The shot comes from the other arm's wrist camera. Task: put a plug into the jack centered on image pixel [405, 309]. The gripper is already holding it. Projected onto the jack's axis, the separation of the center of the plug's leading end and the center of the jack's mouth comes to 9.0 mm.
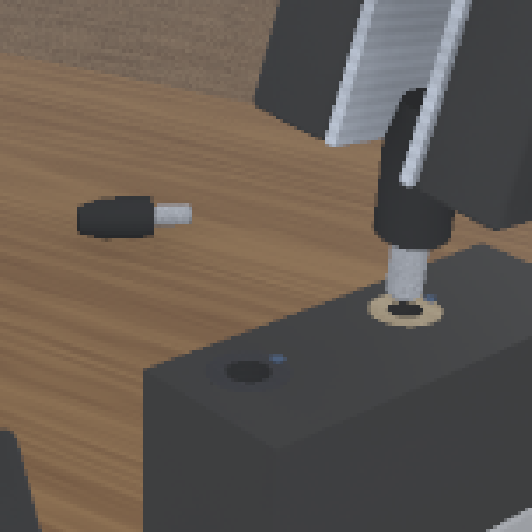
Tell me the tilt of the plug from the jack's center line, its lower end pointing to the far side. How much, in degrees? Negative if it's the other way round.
8

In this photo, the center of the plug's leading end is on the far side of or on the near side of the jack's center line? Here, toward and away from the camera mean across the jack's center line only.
Near side

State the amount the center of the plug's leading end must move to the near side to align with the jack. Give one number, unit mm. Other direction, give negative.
-13.7

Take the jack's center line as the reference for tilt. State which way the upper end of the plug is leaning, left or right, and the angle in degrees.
Right, 4 degrees

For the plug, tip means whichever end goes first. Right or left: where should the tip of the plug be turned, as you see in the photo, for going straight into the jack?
right

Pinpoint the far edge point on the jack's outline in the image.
[406, 301]

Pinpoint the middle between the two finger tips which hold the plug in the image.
[412, 155]

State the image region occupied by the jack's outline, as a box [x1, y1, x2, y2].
[387, 301, 423, 317]

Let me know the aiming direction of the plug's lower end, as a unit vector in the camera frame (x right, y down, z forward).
[0.03, 0.85, 0.53]

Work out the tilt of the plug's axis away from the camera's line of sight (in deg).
57

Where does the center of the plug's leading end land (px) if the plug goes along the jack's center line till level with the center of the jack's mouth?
[399, 349]
